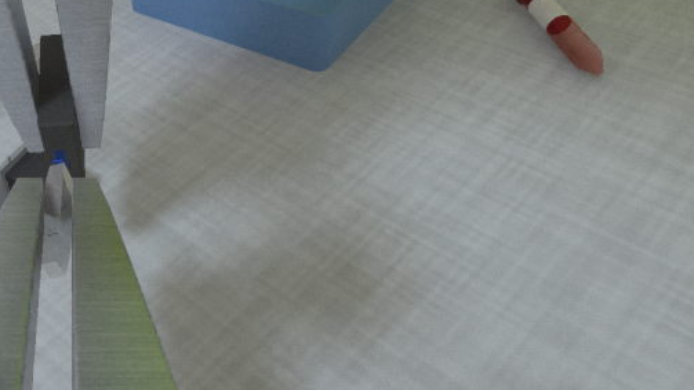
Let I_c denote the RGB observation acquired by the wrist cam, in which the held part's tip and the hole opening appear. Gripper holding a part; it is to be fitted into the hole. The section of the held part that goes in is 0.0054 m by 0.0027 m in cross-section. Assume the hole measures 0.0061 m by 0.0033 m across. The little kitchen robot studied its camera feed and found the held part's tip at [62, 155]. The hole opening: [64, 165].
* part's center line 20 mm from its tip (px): [58, 208]
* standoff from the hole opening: 18.1 mm
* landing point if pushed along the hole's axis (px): [62, 106]

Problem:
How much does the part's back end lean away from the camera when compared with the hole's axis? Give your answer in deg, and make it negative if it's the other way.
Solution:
-10

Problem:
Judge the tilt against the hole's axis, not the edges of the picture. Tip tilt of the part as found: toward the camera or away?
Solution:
As found, the tip is tilted 10° away from the camera.

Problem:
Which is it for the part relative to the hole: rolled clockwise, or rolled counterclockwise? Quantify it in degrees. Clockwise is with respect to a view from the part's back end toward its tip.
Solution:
Can't tell exactly from this view: somewhere between 12° clockwise and 21° counterclockwise. I'd look again from closer, or from another side.

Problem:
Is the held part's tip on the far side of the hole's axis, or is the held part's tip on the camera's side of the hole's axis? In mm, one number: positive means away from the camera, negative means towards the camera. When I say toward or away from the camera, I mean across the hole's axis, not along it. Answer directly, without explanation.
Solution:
-28.5

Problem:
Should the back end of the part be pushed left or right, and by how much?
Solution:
Right, 3°

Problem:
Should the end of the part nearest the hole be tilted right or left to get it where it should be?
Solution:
left
